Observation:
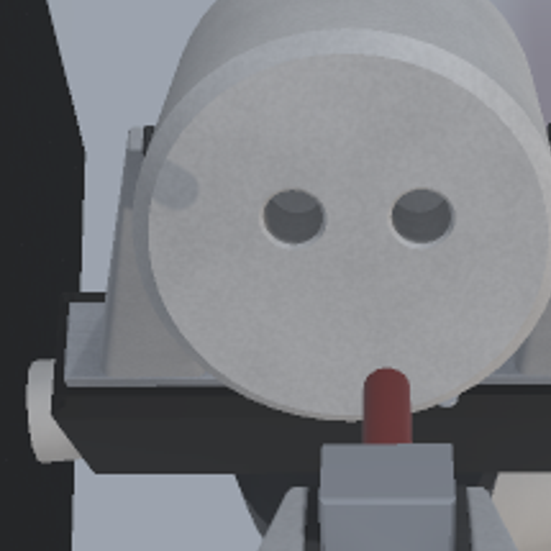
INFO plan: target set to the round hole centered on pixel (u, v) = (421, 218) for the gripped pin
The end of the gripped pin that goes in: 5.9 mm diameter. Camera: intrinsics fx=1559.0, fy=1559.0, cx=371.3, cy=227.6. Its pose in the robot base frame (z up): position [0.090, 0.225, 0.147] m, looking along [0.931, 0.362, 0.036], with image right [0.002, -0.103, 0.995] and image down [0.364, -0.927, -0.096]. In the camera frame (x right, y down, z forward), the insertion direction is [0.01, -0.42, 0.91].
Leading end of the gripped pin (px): [386, 388]
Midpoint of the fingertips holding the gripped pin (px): [387, 500]
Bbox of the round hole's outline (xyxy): [391, 191, 450, 245]
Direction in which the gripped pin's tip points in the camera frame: [0.01, -0.42, 0.91]
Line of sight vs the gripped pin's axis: 31 degrees
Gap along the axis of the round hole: 0.0182 m
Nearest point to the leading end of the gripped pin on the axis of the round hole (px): [424, 281]
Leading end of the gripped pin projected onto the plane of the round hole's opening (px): [386, 318]
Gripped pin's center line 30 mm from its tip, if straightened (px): [387, 532]
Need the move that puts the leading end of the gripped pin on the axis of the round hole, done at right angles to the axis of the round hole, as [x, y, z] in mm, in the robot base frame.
[-10.8, 9.8, 5.6]
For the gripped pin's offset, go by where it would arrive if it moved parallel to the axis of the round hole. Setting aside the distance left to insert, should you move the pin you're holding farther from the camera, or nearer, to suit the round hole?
Nearer
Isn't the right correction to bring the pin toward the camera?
Yes
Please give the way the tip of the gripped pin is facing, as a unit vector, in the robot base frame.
[0.69, 0.72, 0.08]
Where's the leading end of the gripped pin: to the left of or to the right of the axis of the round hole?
Left
